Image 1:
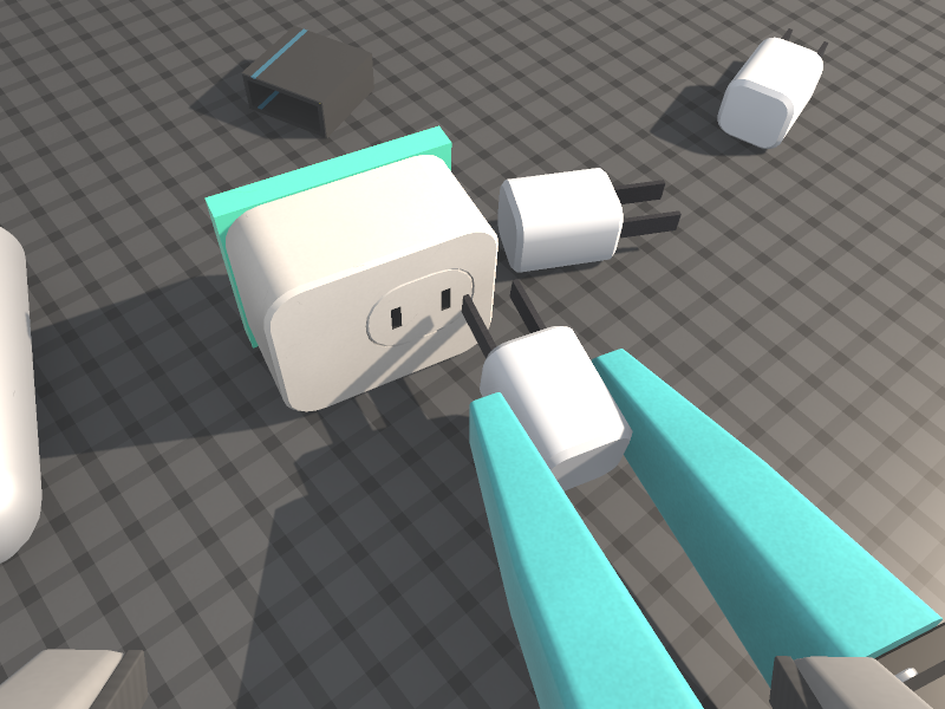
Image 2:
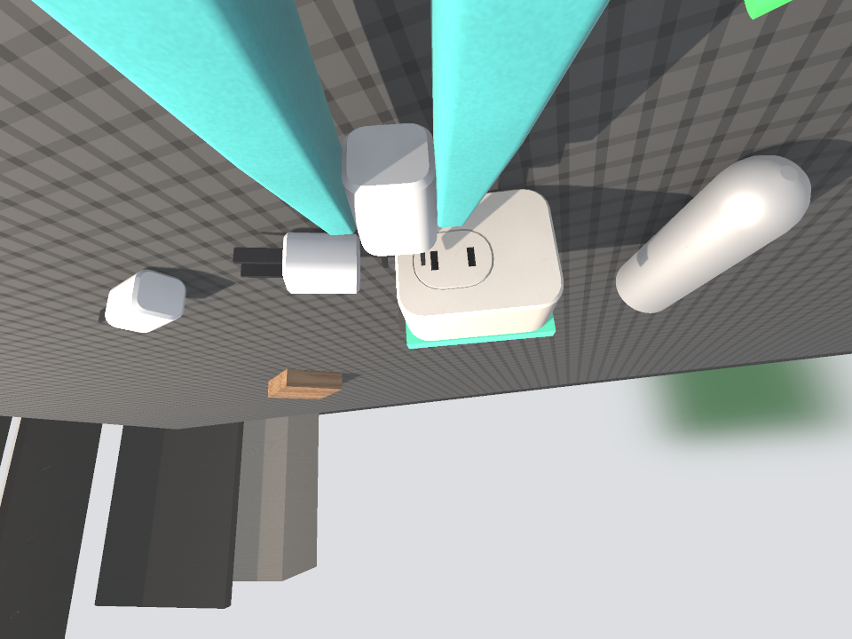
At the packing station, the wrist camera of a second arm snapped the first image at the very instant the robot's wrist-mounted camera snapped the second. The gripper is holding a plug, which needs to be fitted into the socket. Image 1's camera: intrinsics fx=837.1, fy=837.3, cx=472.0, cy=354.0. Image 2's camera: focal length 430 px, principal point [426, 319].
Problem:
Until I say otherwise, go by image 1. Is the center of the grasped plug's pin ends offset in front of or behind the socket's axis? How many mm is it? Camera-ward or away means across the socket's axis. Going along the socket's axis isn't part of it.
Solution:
6.1 mm behind

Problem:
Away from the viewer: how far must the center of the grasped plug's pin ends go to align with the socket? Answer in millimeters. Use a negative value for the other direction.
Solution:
-6.1

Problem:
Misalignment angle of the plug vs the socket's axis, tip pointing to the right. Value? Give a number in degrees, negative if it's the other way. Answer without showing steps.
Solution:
5

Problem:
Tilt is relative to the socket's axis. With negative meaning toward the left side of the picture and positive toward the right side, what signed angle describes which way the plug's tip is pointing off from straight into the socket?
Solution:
+5°

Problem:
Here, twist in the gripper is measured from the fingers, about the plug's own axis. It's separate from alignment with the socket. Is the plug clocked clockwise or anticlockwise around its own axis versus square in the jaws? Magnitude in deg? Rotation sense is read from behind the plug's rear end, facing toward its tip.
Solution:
0°

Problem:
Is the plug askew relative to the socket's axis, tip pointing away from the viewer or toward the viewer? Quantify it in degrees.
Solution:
2° toward

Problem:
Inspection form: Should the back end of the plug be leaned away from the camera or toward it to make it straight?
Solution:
The back end should be leaned 2° toward the camera.
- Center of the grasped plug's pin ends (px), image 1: [489, 294]
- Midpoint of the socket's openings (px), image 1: [421, 308]
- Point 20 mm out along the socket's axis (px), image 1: [460, 372]
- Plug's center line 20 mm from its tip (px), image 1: [525, 361]
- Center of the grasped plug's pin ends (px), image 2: [404, 259]
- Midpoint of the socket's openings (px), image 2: [452, 258]
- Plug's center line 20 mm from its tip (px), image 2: [398, 224]
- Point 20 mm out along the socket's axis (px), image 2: [450, 228]
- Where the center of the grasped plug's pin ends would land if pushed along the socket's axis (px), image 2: [405, 262]
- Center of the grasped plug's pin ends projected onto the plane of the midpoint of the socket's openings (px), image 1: [483, 286]

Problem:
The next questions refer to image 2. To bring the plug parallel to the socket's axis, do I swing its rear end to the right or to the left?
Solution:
Left

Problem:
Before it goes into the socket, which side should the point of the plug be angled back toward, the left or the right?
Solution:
It should be angled back toward the right.
